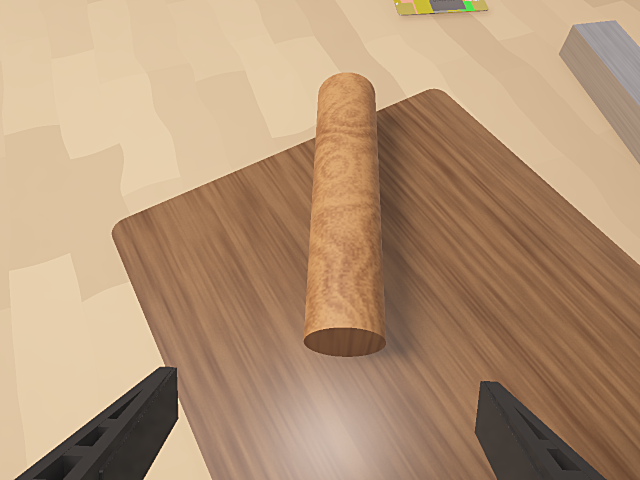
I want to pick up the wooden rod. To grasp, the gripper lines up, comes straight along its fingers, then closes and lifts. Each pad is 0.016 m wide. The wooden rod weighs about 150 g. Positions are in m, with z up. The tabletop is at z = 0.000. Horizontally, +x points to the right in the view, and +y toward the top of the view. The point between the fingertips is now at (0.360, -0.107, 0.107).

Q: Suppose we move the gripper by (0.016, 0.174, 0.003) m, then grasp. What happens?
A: The fingers miss it, and close on air.

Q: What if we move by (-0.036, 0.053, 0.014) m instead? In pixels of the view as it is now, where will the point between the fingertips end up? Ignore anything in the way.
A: (215, 222)

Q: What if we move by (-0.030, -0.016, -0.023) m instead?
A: (228, 471)

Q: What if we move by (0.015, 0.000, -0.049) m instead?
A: (364, 432)

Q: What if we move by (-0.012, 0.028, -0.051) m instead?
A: (296, 360)
